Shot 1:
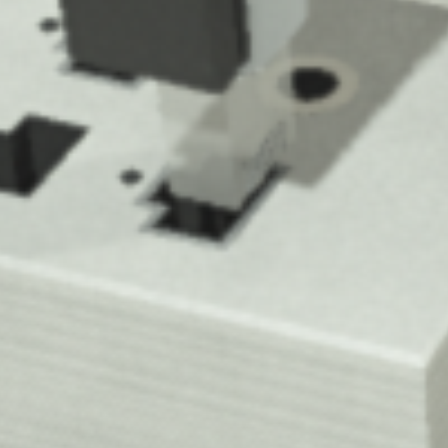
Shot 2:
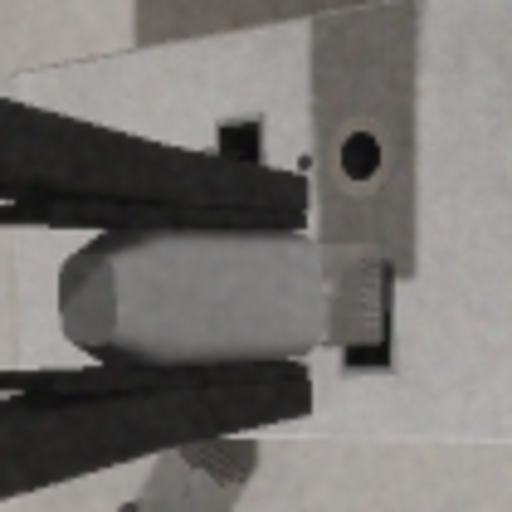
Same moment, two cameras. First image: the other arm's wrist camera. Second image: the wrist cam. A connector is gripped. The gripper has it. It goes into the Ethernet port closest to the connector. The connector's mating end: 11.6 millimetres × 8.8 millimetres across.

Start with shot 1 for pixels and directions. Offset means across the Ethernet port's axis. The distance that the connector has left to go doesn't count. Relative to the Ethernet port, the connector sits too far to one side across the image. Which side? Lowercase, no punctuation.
right

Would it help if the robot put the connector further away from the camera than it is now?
No

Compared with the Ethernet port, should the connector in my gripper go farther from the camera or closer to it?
It should go closer to the camera.
